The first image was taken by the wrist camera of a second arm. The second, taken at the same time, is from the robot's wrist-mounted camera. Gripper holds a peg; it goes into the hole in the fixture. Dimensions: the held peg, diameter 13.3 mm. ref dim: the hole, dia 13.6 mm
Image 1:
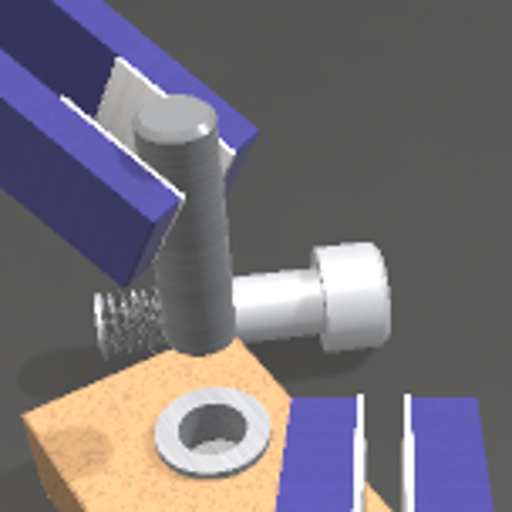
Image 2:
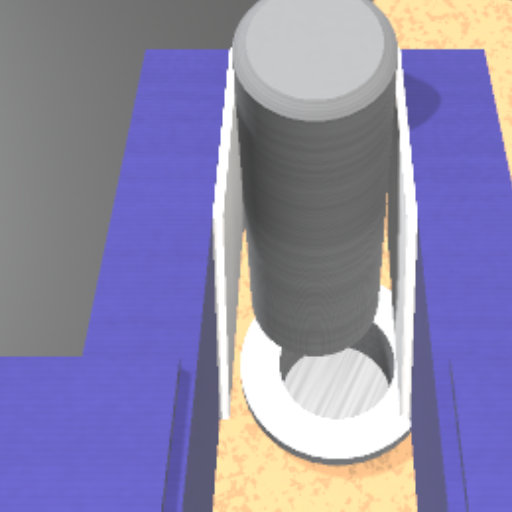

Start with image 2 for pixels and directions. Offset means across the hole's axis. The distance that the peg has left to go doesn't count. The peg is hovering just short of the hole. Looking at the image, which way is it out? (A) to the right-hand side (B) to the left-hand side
B
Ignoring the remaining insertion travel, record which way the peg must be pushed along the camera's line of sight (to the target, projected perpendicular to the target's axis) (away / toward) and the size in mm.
Away, 2.2 mm
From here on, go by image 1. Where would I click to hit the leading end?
(201,336)
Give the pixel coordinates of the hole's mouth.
(212,428)
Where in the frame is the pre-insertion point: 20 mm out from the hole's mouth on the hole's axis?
(203,355)
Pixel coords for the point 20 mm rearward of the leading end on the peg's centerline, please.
(191,252)
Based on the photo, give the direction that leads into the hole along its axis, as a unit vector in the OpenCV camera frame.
[-0.02, 0.72, 0.69]
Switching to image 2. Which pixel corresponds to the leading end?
(315,300)
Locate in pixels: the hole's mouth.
(337,363)
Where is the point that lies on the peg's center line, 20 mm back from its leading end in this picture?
(315,210)
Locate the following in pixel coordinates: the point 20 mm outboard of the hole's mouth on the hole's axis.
(339,289)
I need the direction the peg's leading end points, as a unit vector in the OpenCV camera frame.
[0.00, 0.60, 0.80]
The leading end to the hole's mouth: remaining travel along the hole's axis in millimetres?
21.9 mm
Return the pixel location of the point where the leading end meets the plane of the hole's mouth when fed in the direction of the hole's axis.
(315,380)
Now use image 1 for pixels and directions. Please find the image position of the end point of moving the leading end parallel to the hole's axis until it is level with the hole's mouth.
(211,416)
